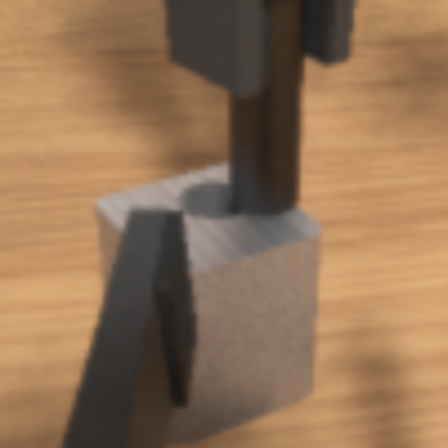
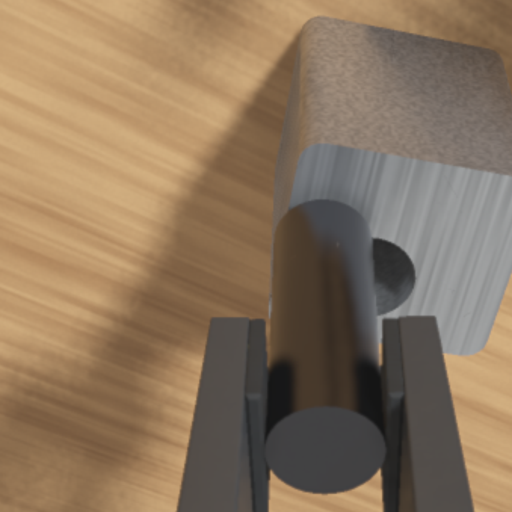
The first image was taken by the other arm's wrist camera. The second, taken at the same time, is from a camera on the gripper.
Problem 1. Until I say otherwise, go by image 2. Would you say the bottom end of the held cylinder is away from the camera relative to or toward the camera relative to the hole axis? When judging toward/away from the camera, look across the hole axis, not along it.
Toward

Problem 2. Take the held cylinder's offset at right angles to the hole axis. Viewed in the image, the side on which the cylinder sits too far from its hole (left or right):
Left

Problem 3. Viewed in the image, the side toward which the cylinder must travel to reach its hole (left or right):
Right
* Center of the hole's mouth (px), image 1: (214, 200)
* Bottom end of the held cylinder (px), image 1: (263, 197)
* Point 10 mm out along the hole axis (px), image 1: (213, 160)
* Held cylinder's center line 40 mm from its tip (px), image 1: (266, 27)
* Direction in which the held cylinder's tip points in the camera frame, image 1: [-0.09, 0.81, 0.58]
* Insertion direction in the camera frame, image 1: [-0.09, 0.81, 0.58]
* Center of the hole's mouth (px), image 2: (367, 278)
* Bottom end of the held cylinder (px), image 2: (323, 241)
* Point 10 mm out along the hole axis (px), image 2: (369, 314)
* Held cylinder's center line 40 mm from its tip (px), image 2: (324, 407)
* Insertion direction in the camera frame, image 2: [-0.05, -0.66, 0.75]
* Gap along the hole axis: 1.7 mm
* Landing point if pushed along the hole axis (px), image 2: (323, 235)
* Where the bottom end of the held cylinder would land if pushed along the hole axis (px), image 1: (263, 204)
